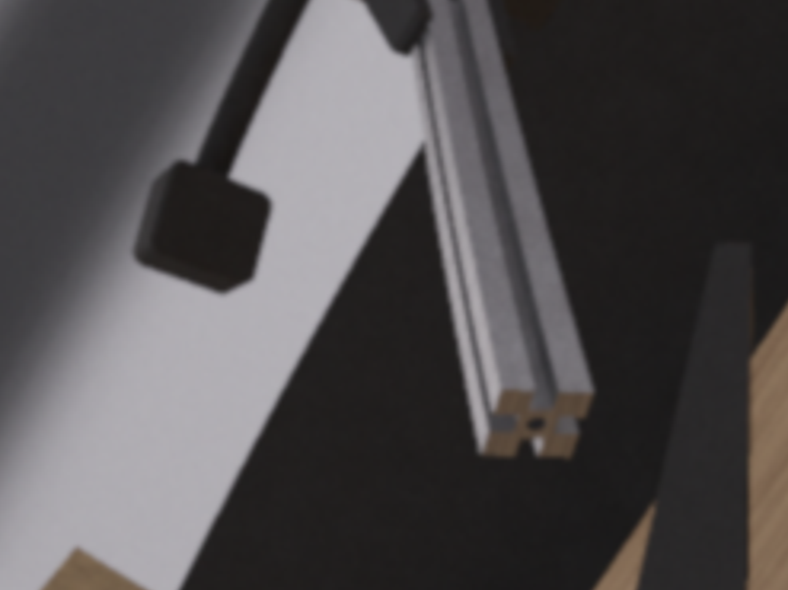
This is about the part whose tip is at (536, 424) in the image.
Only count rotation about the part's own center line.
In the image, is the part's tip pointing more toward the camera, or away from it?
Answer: Toward
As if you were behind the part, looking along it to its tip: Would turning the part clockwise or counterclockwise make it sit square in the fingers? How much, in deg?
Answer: 21 degrees counterclockwise
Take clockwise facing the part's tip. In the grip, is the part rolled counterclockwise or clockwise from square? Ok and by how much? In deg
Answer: 21 degrees counterclockwise
